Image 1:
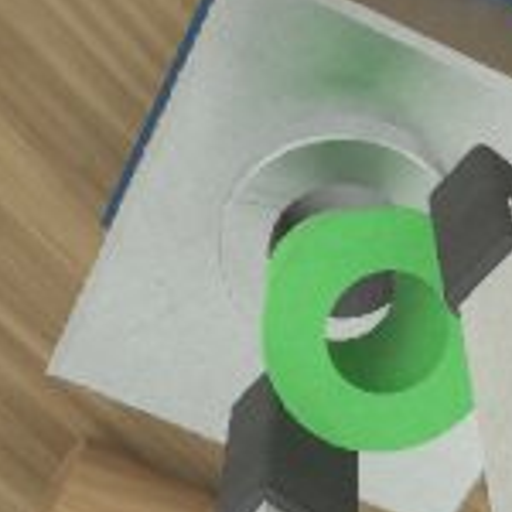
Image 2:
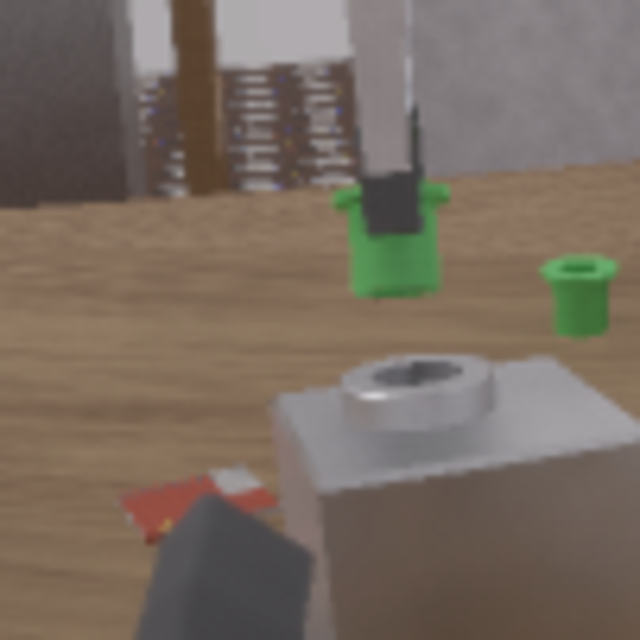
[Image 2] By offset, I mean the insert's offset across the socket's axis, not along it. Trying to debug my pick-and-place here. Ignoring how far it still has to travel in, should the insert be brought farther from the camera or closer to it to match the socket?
Closer
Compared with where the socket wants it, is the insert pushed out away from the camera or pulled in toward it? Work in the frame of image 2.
Pushed out
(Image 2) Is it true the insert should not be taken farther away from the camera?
Yes
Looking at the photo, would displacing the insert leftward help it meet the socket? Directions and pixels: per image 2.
No
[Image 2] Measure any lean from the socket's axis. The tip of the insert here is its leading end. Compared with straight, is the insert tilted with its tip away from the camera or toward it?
It's tilted with its tip toward the camera.
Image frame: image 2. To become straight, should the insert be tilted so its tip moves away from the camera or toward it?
It should be tilted so its tip moves away from the camera.
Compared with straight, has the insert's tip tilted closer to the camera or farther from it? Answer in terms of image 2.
Closer to the camera.
